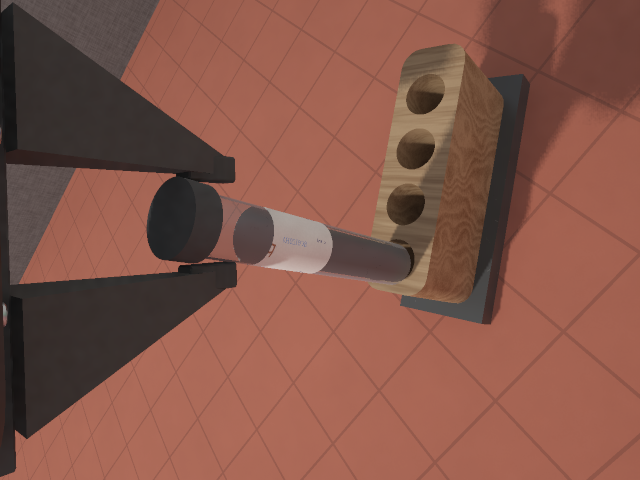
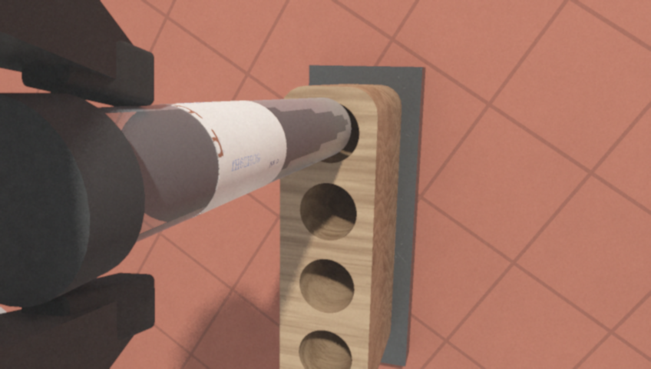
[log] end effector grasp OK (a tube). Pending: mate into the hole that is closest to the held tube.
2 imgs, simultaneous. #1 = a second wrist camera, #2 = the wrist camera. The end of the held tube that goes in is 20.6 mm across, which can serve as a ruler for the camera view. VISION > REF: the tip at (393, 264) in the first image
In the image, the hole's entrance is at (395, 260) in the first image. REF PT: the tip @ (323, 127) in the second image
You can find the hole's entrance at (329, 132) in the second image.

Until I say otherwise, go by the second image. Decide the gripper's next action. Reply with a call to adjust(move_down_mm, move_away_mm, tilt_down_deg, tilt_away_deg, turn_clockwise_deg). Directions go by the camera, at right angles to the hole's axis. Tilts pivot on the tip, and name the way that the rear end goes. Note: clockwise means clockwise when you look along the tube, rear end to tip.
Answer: adjust(2.5, -0.5, 1, 0, 0)
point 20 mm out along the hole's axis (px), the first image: (373, 254)
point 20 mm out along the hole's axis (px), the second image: (312, 139)
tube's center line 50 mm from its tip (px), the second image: (266, 140)
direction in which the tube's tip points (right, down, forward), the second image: [0.27, -0.17, 0.95]
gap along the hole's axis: 3.4 mm
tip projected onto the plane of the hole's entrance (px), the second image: (325, 126)
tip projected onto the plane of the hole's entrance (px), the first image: (396, 265)
